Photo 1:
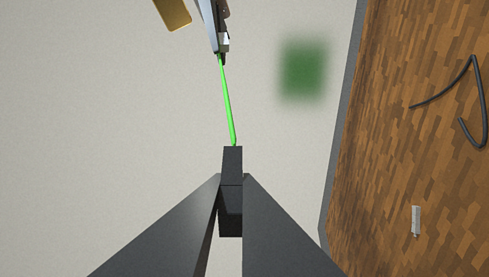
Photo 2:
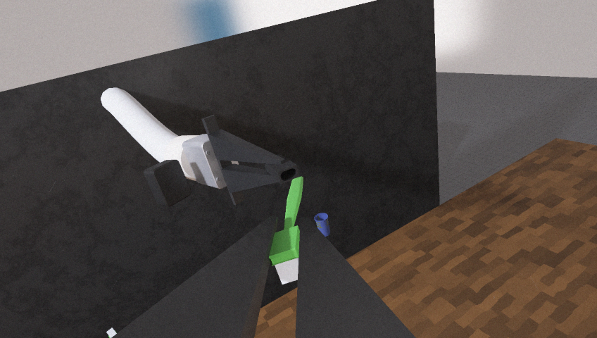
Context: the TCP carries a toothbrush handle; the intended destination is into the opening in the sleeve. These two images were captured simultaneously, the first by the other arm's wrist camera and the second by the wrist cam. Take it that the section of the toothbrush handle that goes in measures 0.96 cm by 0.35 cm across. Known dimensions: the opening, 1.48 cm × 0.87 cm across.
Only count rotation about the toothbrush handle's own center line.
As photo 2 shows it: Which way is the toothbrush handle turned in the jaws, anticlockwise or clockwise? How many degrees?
Anticlockwise, 21°
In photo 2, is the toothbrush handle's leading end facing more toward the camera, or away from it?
Away
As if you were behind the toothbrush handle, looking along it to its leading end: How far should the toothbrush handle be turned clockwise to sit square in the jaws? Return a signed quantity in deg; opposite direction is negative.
+21
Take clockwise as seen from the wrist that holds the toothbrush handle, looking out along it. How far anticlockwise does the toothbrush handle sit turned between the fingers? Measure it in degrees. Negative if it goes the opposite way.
+21
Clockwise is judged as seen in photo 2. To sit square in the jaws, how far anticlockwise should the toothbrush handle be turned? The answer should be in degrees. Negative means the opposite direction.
-21
